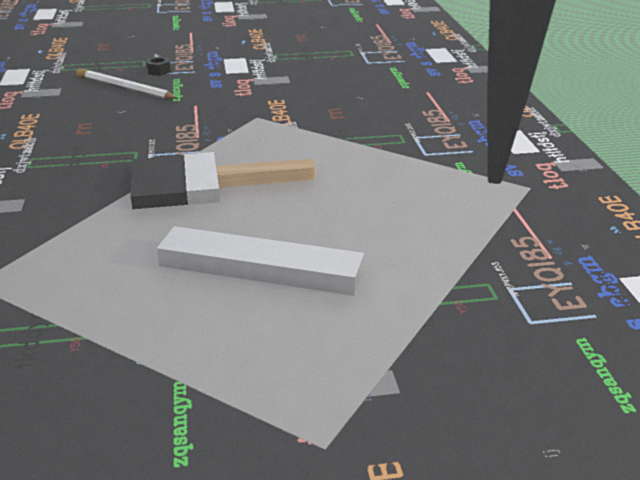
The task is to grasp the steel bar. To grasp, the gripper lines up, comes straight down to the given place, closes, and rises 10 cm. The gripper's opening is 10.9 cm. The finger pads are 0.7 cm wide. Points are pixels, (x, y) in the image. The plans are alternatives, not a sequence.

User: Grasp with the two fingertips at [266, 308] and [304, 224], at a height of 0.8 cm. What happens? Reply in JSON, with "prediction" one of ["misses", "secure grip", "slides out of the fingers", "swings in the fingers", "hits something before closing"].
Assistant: {"prediction": "secure grip"}

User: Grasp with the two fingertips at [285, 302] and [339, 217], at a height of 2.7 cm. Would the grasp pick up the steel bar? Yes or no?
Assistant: No

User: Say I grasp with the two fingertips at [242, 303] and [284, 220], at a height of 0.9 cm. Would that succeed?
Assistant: Yes
